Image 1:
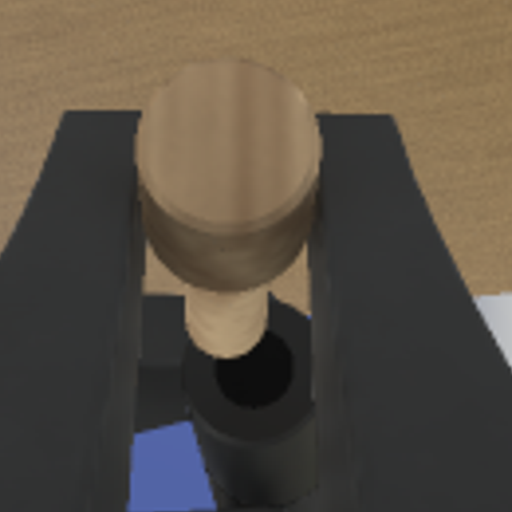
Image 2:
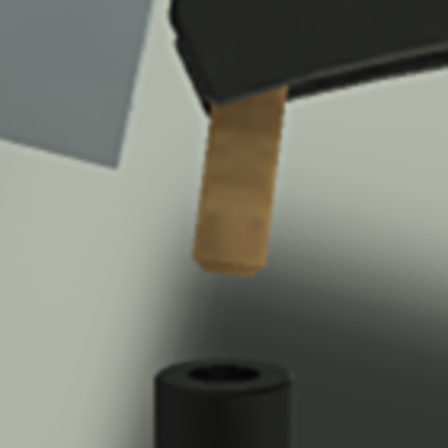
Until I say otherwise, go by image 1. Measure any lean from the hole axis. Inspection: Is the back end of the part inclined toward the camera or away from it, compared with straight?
The back end is inclined 9° toward the camera.
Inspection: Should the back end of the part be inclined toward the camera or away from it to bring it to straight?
The back end should be inclined 9° away from the camera.
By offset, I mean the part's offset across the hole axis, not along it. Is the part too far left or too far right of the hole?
left
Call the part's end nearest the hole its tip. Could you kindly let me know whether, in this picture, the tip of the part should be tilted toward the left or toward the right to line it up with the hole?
The tip should be tilted toward the right.
